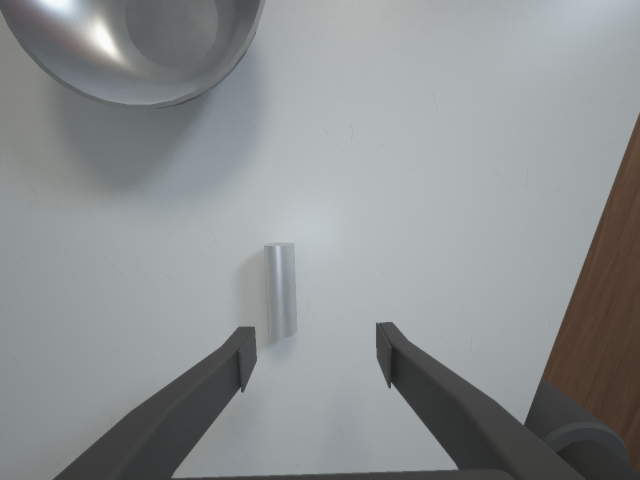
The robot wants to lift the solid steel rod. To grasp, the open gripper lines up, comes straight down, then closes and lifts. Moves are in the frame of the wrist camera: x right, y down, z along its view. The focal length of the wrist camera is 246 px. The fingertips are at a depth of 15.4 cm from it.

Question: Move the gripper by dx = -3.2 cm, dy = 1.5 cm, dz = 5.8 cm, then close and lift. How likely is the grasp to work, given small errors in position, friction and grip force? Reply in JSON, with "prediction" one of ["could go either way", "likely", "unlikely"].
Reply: {"prediction": "could go either way"}

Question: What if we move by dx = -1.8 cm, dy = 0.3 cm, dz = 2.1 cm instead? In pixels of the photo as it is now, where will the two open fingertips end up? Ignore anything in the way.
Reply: [238, 335] and [344, 332]

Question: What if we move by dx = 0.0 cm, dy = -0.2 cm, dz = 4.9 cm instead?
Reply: [271, 315] and [362, 312]

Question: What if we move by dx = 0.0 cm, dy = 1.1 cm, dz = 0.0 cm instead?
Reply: [256, 360] and [376, 356]
